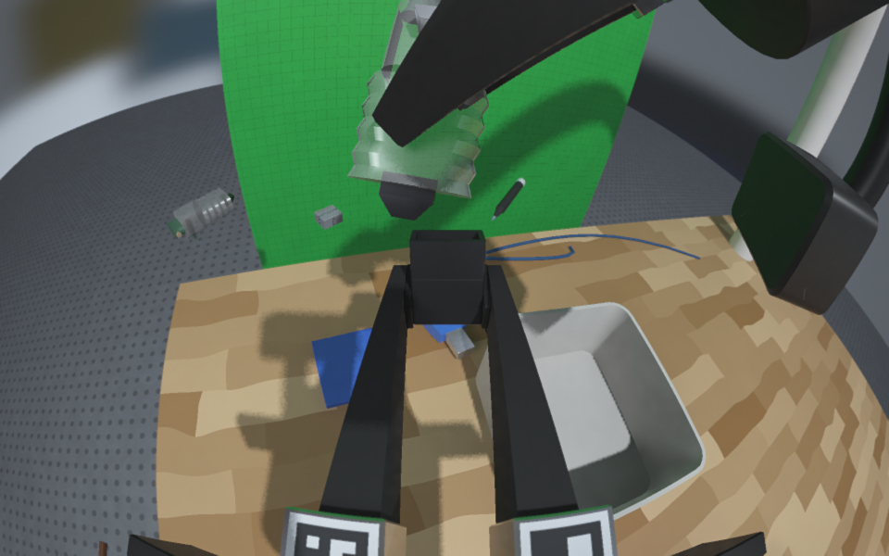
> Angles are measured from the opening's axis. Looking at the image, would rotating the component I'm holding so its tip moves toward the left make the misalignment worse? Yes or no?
Yes
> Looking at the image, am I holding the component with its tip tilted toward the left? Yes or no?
Yes
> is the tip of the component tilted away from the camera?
no
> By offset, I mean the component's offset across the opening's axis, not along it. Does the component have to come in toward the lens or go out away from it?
in
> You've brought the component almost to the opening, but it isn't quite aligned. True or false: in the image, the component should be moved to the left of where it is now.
False
